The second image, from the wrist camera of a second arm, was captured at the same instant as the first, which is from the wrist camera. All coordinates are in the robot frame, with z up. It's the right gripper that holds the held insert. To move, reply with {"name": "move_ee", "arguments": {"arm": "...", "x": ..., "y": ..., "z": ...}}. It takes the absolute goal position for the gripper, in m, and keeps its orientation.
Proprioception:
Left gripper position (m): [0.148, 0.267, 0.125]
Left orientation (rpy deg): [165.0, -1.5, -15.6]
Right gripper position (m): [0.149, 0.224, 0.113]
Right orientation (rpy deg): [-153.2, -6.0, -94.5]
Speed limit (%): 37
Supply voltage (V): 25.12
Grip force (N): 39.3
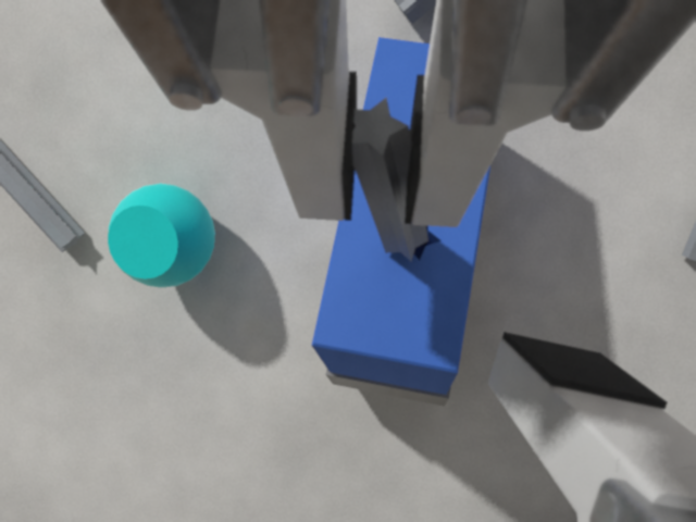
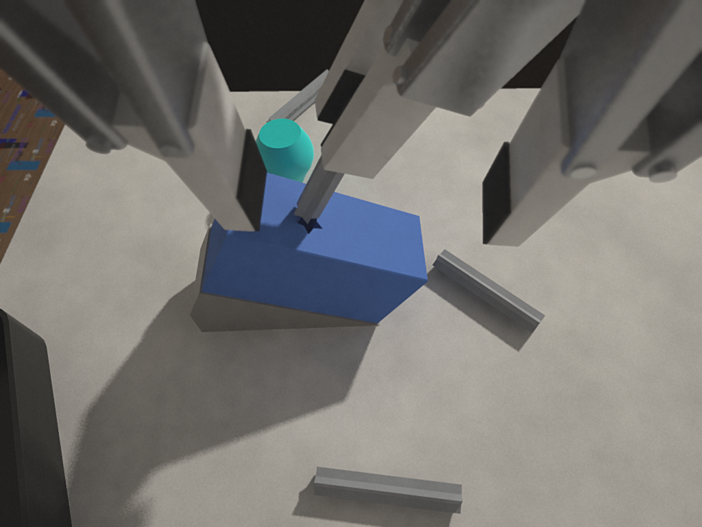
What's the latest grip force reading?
39.3 N
